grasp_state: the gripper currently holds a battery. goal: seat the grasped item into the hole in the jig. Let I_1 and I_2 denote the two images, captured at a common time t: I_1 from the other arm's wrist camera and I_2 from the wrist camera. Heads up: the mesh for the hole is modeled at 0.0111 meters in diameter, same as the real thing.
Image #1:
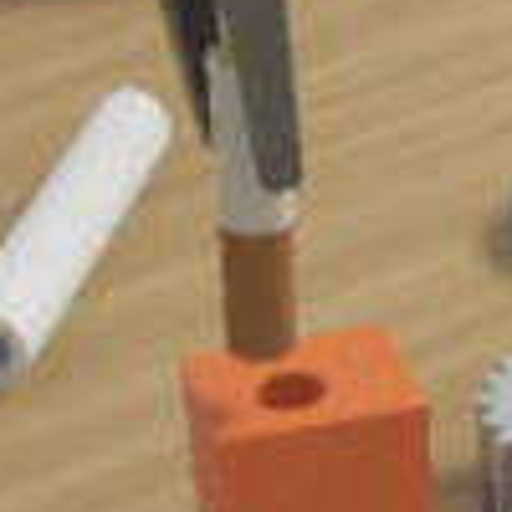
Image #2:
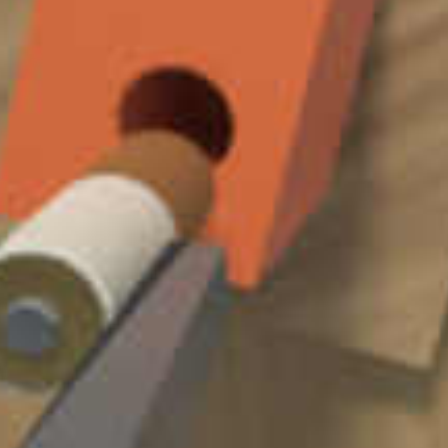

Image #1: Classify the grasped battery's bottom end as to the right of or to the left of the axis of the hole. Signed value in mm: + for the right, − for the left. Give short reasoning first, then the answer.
Leading end at (261, 345), hole at (287, 390)
Gap along the axis ≈ 8.8 mm
Pushed straight in, it lands at (266, 399)
Its miss has a component of 22.1 px to the left
Scale that way ≈ 6.78 px/mm
Offset = 22.1 / 6.78 = 3.3 mm
Answer: -3.3
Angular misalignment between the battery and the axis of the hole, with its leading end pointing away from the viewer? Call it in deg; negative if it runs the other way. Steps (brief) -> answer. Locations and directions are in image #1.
If it were straight, the battery would be seen about 62° from end-on
It's seen about 59° from end-on
Its rear end leans 62 - 59 = 3° toward the viewer, so its leading end points away from the viewer
Answer: +3
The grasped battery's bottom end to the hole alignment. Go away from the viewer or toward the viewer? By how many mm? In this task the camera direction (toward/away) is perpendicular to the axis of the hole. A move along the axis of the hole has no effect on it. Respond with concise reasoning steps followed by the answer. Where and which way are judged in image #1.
Image #1: leading end at (261, 345), hole at (287, 390)
Image #2: leading end at (159, 187), hole at (174, 127)
Let g be the gap along the axis, d the offset away from image #1's camera, and s the offset to the right in image #1
s ≈ -3.3 mm
In image #1 it looks 6.6 mm out along the axis: 0.87 g + 0.49 d = 6.6
In image #2 it looks 3.6 mm across the axis (down is positive): -0.88 d - 0.47 s = 3.6
Solving: g = 8.9 mm, d = -2.3 mm
Answer: 2.3 mm away
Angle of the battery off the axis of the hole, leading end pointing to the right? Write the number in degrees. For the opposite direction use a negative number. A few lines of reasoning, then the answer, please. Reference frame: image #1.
Leading end at (261, 345)
30 mm back along its center line: (252, 152)
If it were straight, that would be at (244, 147)
The difference has a component of 7.6 px to the right
At about 7.37 px/mm, that's 7.6 / 7.37 = 1.0 mm
Its rear end leans asin(1.0 / 30) = 2° that way, so its leading end points to the left
Answer: -2
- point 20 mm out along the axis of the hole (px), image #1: (277, 265)
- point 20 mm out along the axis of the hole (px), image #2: (116, 168)
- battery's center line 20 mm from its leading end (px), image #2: (111, 238)
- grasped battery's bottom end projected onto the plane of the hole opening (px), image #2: (182, 168)
